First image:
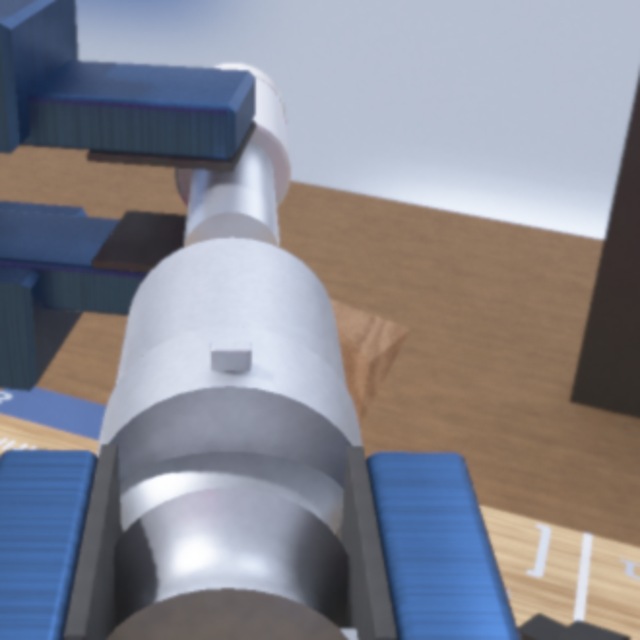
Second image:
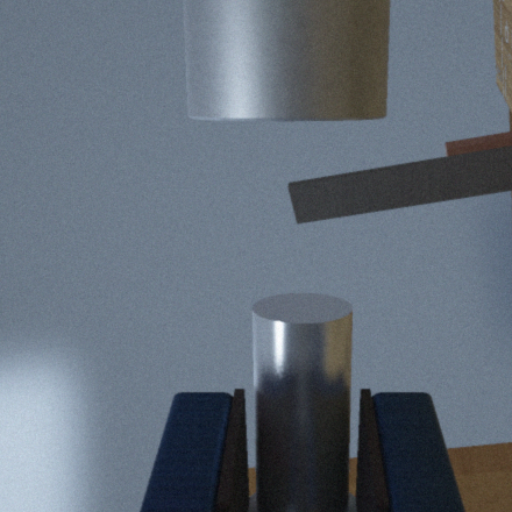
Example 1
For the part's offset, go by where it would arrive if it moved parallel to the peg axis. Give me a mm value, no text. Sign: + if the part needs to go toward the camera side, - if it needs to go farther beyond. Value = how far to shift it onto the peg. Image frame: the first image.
-1.7
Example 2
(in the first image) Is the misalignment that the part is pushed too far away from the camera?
No
